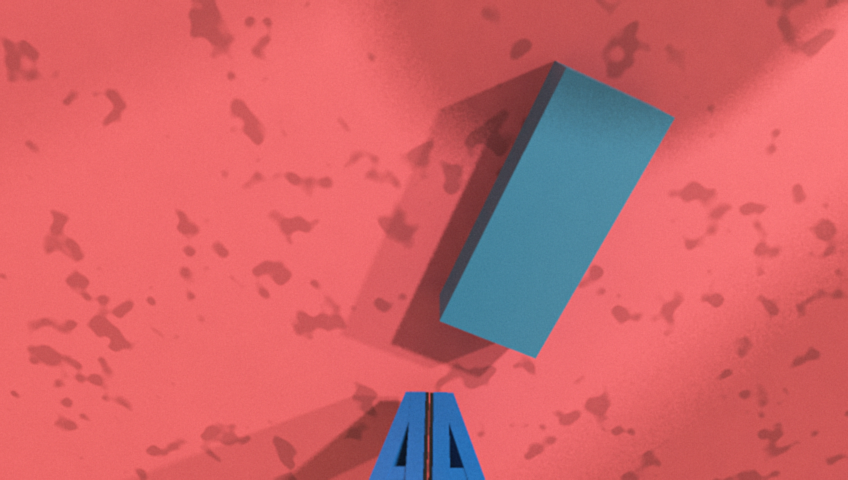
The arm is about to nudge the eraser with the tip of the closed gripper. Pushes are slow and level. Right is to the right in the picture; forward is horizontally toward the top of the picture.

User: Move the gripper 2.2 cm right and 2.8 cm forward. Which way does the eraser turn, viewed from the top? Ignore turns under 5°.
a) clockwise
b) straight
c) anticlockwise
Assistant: c
